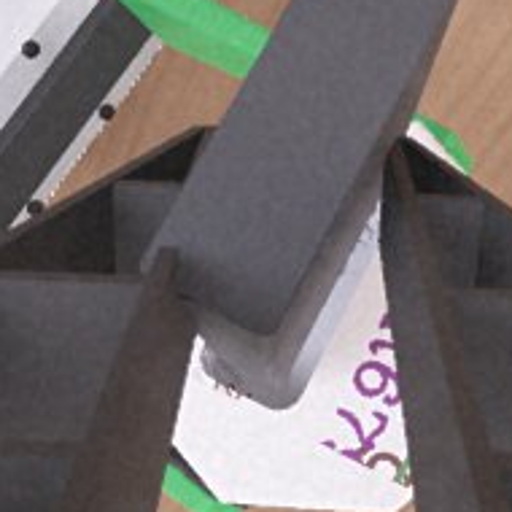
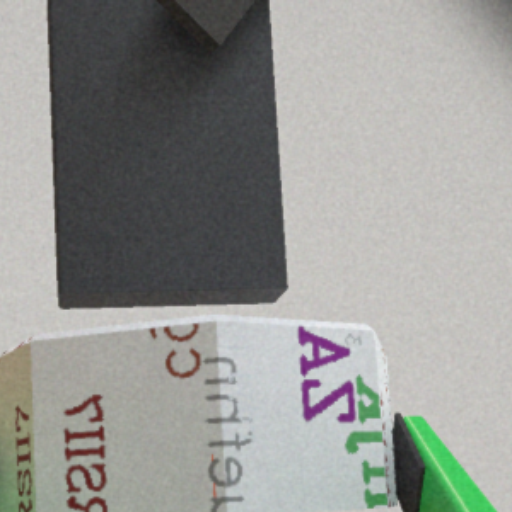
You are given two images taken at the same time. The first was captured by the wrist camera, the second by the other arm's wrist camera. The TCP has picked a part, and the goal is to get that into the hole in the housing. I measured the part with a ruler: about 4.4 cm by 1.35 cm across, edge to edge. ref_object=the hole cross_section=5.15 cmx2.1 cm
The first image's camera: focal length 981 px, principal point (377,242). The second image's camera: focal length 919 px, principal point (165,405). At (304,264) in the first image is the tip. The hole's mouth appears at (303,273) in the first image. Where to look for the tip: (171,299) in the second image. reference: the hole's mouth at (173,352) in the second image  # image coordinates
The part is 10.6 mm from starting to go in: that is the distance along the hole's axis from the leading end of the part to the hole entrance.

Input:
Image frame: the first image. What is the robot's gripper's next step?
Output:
It's lined up and straight, so push it straight in.
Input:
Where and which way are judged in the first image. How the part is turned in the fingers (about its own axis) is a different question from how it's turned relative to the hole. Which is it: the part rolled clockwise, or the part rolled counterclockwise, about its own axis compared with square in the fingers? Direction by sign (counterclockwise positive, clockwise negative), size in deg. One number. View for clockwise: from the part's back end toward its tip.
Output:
-25.2
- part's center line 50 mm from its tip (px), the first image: (309,198)
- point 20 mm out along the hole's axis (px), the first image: (305,254)
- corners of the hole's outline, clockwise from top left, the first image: (316,135), (411,183), (289,420), (189,368)
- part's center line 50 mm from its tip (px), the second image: (159,56)
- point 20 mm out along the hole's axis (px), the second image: (168,252)
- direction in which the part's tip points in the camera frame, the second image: [0.05, 0.99, -0.11]
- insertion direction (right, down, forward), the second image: [0.05, 0.99, -0.11]
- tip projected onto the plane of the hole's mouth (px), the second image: (173,352)
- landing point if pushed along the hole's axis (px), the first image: (303,273)
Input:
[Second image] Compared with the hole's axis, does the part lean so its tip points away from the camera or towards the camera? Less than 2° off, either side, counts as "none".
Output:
none
